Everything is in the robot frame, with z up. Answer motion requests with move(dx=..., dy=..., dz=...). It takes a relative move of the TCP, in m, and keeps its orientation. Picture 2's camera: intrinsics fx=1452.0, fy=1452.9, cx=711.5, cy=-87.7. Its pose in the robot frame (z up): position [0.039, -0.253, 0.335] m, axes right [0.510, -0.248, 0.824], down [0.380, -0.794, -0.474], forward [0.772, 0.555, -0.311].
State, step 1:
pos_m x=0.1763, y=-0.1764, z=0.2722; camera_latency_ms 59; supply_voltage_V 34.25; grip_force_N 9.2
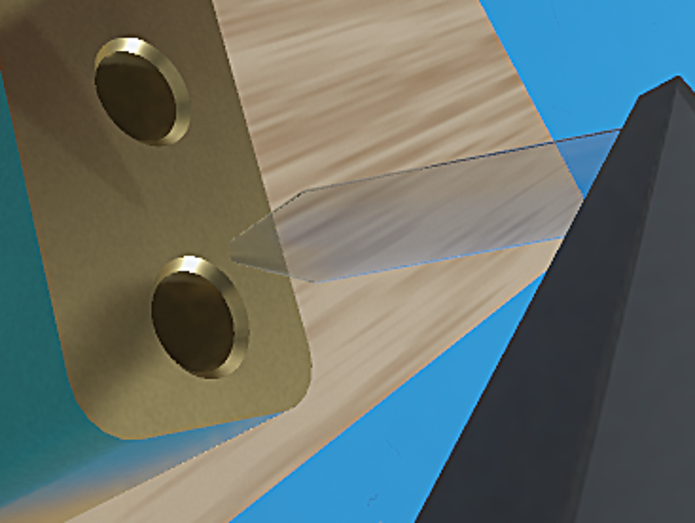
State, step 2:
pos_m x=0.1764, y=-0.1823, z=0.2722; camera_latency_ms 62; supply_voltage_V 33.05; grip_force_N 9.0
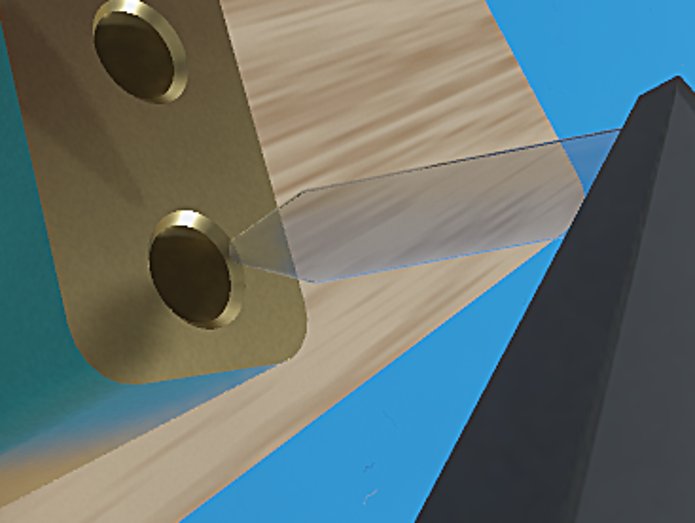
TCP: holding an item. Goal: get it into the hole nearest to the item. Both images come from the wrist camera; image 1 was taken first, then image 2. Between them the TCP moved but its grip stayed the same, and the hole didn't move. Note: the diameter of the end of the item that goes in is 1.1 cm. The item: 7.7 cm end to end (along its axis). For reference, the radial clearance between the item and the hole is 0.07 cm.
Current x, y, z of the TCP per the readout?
x=0.1764, y=-0.1823, z=0.2722
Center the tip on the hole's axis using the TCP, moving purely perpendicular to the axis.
move(dx=-0.0004, dy=0.0000, dz=0.0000)
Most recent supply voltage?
33.05 V
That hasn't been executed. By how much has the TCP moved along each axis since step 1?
x=0.0001, y=-0.0059, z=0.0000
